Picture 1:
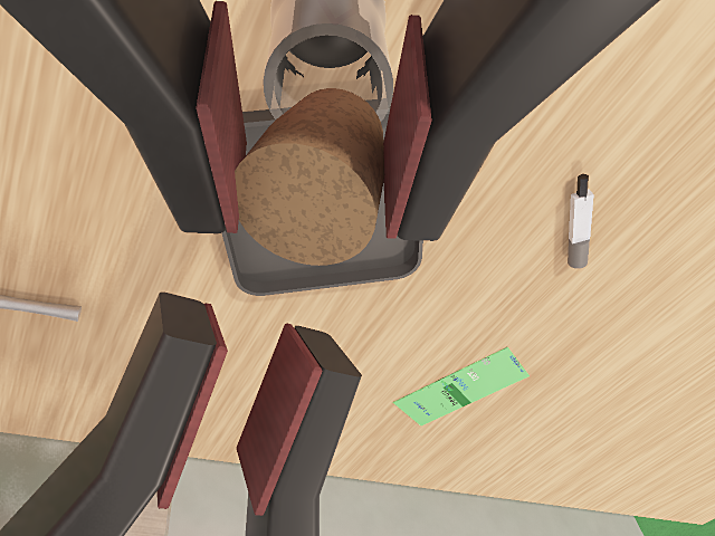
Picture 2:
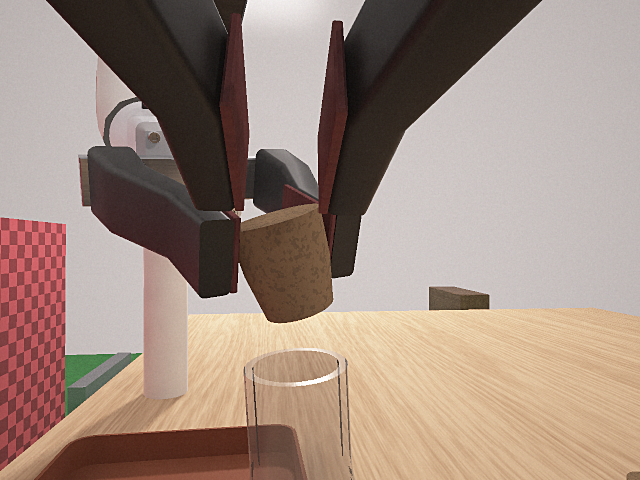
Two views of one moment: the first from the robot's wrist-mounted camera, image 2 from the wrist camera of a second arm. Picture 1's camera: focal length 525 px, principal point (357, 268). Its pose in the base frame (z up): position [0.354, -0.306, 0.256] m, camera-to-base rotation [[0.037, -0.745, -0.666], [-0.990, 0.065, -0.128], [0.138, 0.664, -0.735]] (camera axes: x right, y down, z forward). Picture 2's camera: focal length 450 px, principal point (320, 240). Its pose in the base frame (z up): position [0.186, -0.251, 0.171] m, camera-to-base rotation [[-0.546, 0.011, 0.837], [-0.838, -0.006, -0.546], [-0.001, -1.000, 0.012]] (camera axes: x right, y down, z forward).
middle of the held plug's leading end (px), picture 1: (337, 133)
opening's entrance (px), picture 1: (328, 90)
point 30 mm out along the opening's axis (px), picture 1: (329, 162)
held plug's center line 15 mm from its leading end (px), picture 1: (319, 171)
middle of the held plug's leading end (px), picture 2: (299, 307)
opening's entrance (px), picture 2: (295, 364)
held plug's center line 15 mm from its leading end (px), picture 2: (285, 259)
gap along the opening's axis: 17.2 mm
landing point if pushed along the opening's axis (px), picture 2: (302, 364)
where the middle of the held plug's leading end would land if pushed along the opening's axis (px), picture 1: (336, 95)

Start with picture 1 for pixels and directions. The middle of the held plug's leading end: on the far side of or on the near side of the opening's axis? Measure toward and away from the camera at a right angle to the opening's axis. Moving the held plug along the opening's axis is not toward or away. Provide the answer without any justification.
far side

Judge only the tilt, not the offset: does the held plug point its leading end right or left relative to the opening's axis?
right

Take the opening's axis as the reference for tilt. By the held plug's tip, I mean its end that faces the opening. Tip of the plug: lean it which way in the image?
Left

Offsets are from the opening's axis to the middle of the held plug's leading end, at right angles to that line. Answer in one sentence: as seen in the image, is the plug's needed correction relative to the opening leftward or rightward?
Its needed correction is leftward.

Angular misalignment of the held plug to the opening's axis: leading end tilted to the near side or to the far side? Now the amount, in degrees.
far side, 1.4°
